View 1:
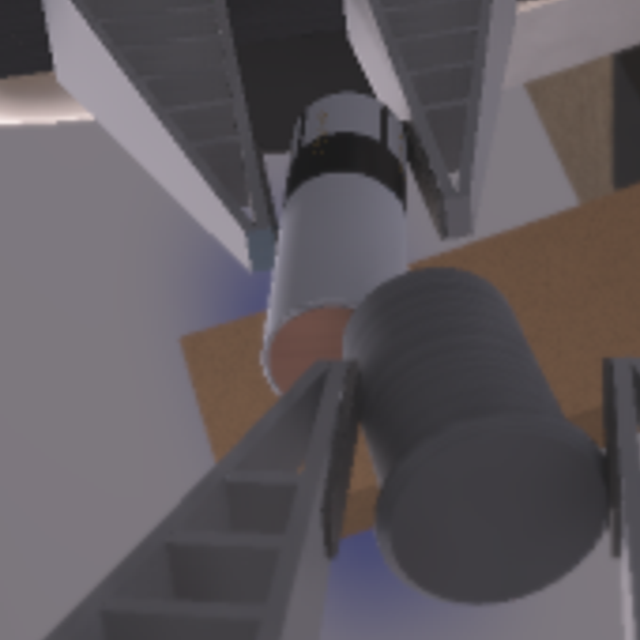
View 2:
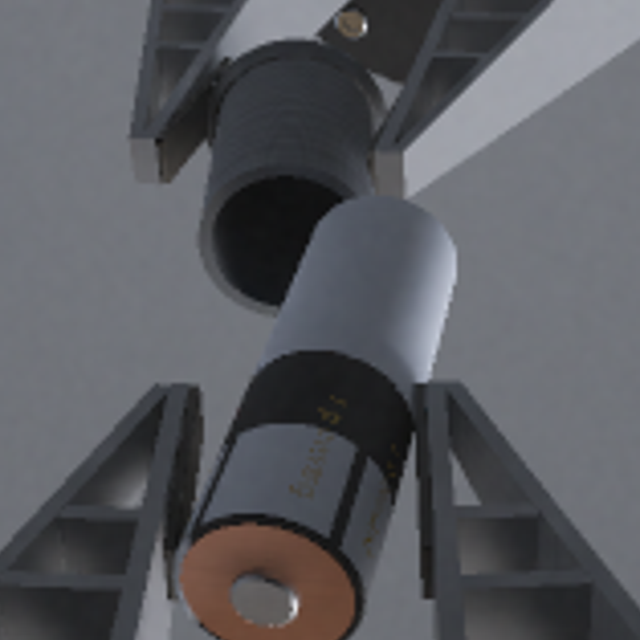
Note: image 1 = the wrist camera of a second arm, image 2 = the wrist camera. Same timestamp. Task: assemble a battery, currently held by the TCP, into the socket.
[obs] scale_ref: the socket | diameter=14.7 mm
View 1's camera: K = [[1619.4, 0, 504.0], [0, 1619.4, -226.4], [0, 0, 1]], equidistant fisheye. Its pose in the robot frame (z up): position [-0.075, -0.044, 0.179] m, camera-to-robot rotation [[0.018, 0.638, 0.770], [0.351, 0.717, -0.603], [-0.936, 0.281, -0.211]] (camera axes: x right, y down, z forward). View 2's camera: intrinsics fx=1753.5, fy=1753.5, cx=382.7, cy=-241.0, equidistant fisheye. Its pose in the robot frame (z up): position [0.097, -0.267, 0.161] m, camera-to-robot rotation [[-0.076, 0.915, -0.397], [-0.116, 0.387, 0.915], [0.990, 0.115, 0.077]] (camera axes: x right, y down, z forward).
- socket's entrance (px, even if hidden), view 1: (429, 343)
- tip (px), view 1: (334, 362)
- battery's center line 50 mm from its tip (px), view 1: (349, 143)
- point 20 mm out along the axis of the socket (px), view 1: (393, 247)
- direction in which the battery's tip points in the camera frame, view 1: [0.06, 0.22, -0.97]
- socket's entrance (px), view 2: (287, 243)
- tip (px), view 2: (383, 258)
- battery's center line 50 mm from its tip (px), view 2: (266, 592)
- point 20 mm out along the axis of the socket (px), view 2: (278, 353)
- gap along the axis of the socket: 1 mm
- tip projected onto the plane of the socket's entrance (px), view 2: (383, 251)
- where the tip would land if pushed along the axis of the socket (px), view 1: (336, 369)

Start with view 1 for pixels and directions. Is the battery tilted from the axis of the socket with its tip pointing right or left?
left

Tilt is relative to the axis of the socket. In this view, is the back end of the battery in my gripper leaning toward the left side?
No
